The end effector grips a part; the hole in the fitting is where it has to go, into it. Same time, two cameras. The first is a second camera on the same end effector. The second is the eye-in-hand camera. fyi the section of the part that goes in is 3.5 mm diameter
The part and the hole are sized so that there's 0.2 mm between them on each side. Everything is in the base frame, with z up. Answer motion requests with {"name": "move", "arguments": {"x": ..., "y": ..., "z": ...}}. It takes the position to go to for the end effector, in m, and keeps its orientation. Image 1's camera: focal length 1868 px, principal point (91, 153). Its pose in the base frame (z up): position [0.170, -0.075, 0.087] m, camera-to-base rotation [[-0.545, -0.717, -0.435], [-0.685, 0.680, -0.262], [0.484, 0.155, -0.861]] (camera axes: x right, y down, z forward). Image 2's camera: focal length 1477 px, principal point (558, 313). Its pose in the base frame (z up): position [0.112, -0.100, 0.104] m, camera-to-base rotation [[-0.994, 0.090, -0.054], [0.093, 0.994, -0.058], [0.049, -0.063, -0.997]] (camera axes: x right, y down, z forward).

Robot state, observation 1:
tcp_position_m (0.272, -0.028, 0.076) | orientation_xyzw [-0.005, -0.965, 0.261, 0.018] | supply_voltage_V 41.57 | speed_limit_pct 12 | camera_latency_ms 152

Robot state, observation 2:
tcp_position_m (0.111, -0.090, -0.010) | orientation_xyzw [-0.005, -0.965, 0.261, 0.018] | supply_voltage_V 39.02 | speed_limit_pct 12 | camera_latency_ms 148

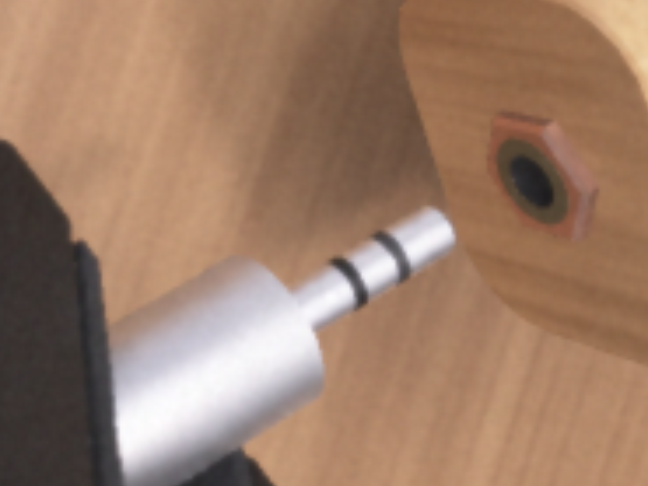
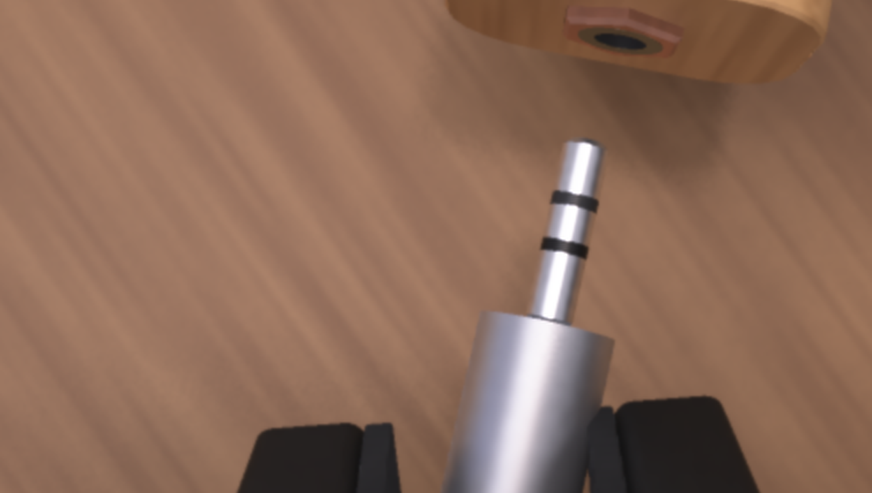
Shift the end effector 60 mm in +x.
{"name": "move", "arguments": {"x": 0.171, "y": -0.090, "z": -0.010}}
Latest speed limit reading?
12%
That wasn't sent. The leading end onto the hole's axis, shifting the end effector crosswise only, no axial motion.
{"name": "move", "arguments": {"x": 0.110, "y": -0.090, "z": -0.010}}
